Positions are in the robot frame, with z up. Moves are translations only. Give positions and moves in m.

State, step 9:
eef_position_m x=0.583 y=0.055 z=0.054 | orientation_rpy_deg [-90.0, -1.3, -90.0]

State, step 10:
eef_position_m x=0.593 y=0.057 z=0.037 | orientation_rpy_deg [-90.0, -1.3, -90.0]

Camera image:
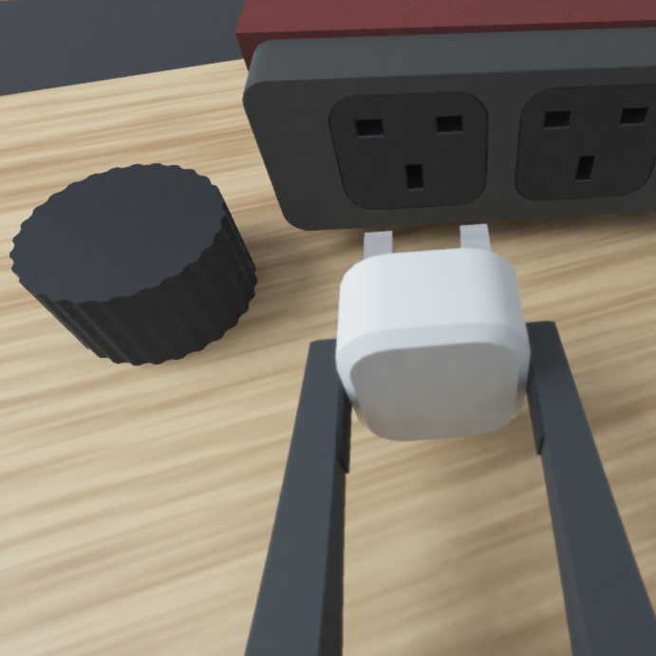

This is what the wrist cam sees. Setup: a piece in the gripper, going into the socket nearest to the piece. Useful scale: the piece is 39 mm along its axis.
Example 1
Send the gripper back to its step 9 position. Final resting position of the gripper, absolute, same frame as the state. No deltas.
x=0.583 y=0.055 z=0.054
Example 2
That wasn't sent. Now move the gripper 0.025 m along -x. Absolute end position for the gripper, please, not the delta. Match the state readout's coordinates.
x=0.568 y=0.057 z=0.037
